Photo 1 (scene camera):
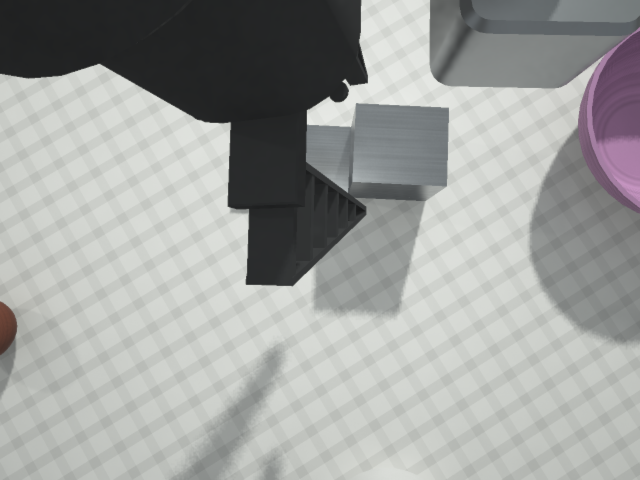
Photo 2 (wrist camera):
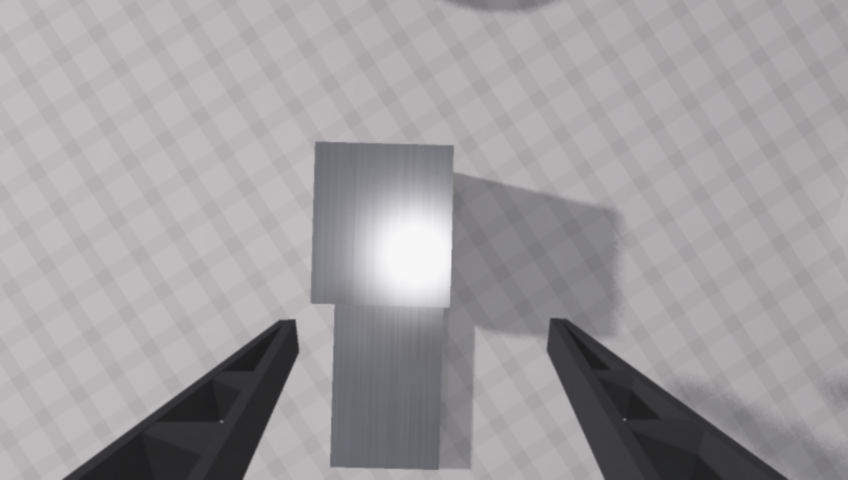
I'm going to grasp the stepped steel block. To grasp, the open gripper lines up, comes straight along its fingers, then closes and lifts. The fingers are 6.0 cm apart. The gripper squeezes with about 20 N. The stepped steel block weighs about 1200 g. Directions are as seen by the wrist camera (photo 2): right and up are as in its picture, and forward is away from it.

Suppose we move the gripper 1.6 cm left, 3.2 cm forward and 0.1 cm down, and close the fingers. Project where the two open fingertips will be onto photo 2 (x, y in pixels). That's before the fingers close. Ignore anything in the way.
(275, 317) and (466, 316)

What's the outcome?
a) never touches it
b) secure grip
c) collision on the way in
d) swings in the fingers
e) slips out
a
